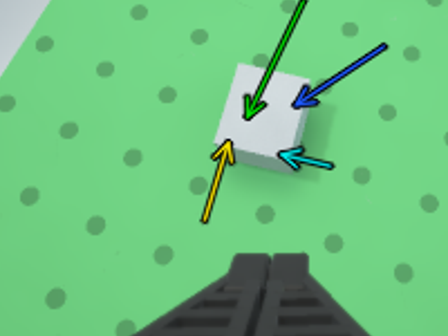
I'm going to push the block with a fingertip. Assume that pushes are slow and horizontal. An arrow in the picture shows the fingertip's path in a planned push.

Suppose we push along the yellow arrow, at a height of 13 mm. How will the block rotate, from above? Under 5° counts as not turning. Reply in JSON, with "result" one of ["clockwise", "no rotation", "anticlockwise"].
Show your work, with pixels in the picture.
The push goes from [204, 220] to [228, 142].
In the picture, it goes mostly up.
The center of mass is at [265, 120].
The push's line passes left of the center of mass.
Pushing up, left of the center of mass, turns it clockwise.
Answer: {"result": "clockwise"}
